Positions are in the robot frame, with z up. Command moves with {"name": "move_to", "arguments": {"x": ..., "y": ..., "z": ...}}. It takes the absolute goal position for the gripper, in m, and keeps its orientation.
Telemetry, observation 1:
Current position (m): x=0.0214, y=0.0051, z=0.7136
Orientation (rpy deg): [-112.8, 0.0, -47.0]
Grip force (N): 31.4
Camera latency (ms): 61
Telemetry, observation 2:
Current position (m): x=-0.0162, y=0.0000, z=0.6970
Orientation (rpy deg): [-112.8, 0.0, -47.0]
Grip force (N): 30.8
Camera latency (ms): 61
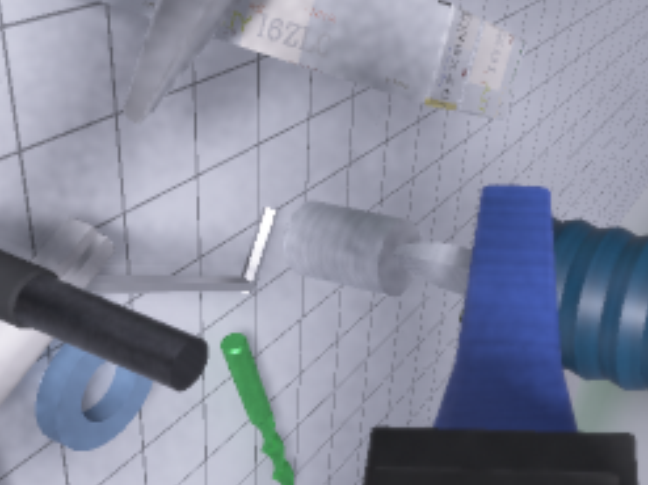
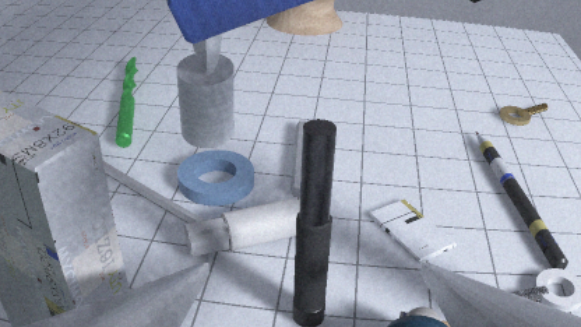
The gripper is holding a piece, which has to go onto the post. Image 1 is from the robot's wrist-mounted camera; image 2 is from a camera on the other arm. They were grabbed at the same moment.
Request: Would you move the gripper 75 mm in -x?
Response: {"name": "move_to", "arguments": {"x": -0.0912, "y": 0.0000, "z": 0.6970}}
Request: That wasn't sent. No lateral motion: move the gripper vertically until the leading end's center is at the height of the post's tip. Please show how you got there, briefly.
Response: Now at x=-0.0162, y=0.0000, z=0.6970
Move by x=0.0000, y=0.0000, z=-0.0027
x: -0.0162 + 0.0000 = -0.0162
y: 0.0000 + 0.0000 = 0.0000
z: 0.6970 - 0.0027 = 0.6943
=> {"name": "move_to", "arguments": {"x": -0.0162, "y": 0.0000, "z": 0.6943}}
